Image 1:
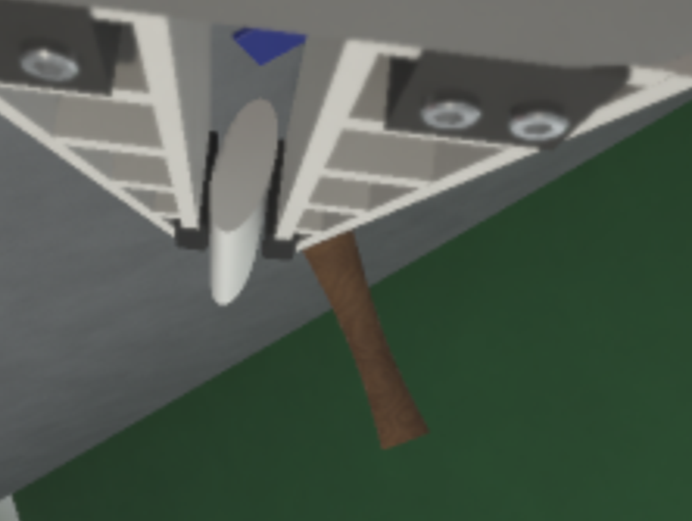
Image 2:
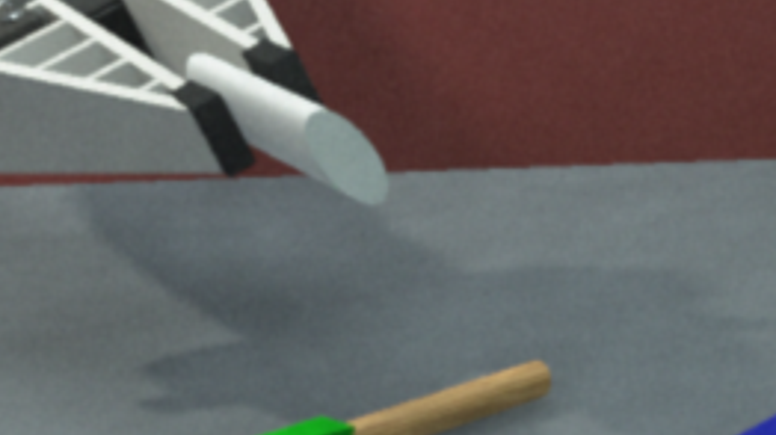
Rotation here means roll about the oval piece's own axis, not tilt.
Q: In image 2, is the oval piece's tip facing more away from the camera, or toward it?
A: Toward
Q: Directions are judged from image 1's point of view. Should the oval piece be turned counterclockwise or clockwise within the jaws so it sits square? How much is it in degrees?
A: 10.1 degrees counterclockwise
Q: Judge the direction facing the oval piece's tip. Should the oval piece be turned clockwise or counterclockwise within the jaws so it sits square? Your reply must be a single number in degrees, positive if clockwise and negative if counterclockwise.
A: 10.1
